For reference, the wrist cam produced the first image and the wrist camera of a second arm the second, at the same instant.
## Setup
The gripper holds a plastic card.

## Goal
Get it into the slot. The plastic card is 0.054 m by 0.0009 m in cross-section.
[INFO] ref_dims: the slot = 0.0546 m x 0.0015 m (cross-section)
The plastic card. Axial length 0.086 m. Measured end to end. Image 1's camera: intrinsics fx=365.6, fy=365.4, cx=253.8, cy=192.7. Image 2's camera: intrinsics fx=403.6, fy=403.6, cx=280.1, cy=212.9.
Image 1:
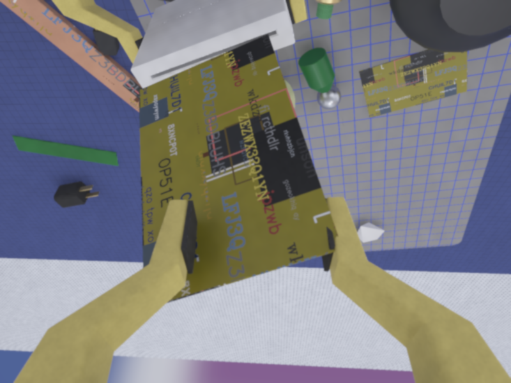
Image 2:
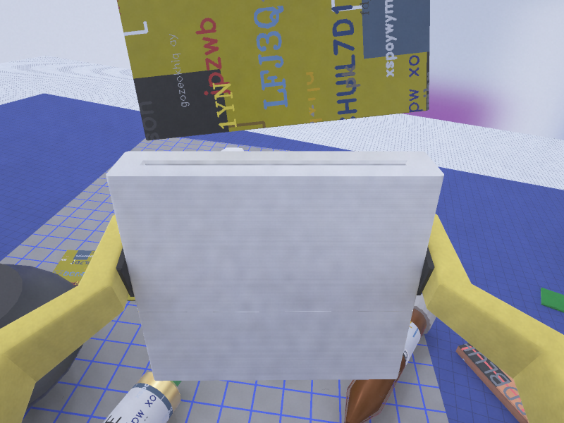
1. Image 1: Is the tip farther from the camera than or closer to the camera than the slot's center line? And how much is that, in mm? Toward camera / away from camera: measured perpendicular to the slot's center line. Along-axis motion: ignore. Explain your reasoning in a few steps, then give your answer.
Image 1: tip at (201, 63), slot at (210, 56)
Image 2: tip at (286, 125), slot at (275, 162)
Let g be the gap along the axis, d the offset away from image 1's camera, and s the offset to the right in image 1
s ≈ -3.0 mm
In image 1 it looks 3.1 mm out along the axis: 0.47 g + 0.88 d + 0.02 s = 3.1
In image 2 it looks 7.1 mm out along the axis: 0.92 g + 0.33 d + 0.22 s = 7.1
Solving: g = 8.8 mm, d = -1.1 mm
=> 1.1 mm closer

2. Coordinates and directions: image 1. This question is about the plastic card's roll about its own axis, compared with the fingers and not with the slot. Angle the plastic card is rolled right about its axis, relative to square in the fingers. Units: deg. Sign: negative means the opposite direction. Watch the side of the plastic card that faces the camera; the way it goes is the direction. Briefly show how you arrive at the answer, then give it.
Across its tip, its midline runs from (142, 89) to (264, 36)
Square in the fingers, that would run from (132, 72) to (268, 54)
So it's rolled about 18° left
=> -18

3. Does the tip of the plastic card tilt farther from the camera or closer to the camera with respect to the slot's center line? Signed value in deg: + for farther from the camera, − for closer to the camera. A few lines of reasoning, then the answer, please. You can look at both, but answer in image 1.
Tip at (201, 63)
50 mm back along its center line: (219, 168)
If it were straight, that would be at (187, 152)
The difference has a component of 14.1 px farther from the camera
At about 2.48 px/mm, that's 14.1 / 2.48 = 5.7 mm
Its rear end leans asin(5.7 / 50) = 7° that way, so its tip points closer to the camera
=> -7

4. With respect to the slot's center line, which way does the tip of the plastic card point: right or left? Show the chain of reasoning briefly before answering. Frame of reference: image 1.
Tip at (201, 63)
50 mm back along its center line: (219, 168)
If it were straight, that would be at (187, 152)
The difference has a component of 34.4 px right
At about 3.43 px/mm, that's 34.4 / 3.43 = 10.0 mm
Its rear end leans asin(10.0 / 50) = 12° that way, so its tip points left
=> Left

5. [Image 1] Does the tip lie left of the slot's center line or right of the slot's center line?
Left

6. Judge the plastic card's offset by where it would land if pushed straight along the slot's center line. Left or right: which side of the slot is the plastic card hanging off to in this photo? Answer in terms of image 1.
left
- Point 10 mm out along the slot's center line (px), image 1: (209, 69)
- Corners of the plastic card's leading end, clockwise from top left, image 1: (141, 88), (264, 35), (265, 37), (143, 90)
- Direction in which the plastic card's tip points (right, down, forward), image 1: [-0.19, -0.83, 0.53]
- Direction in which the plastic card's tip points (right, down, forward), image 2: [0.10, 0.94, 0.32]
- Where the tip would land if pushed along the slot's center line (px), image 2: (285, 167)
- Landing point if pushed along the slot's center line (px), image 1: (203, 52)

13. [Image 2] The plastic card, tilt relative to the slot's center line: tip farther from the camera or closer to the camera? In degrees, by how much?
12 degrees closer
